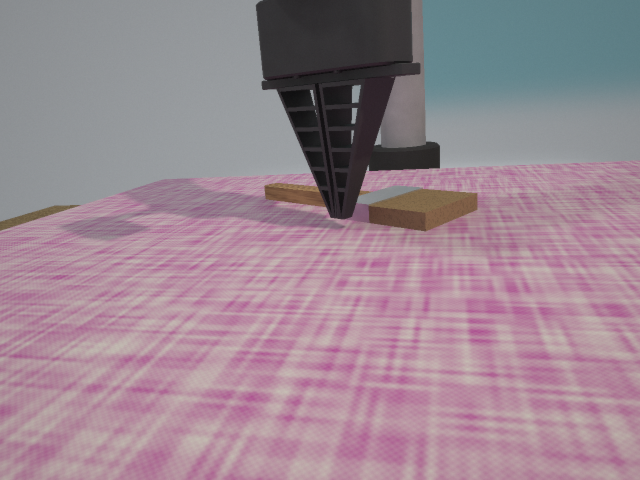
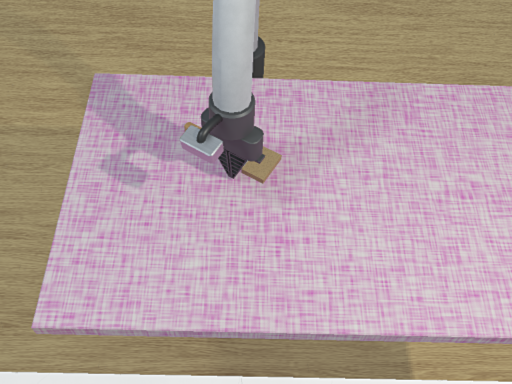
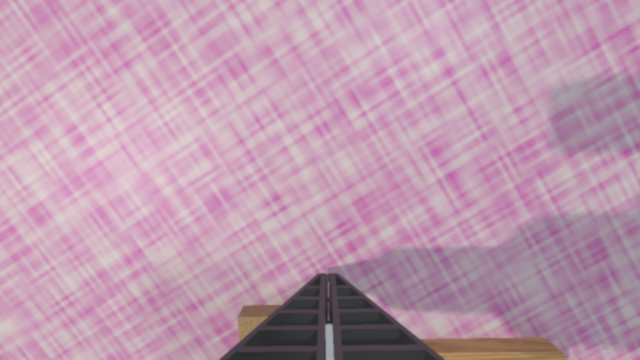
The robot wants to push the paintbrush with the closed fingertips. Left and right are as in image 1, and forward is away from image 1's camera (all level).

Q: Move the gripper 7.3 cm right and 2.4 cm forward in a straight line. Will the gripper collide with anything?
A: Yes
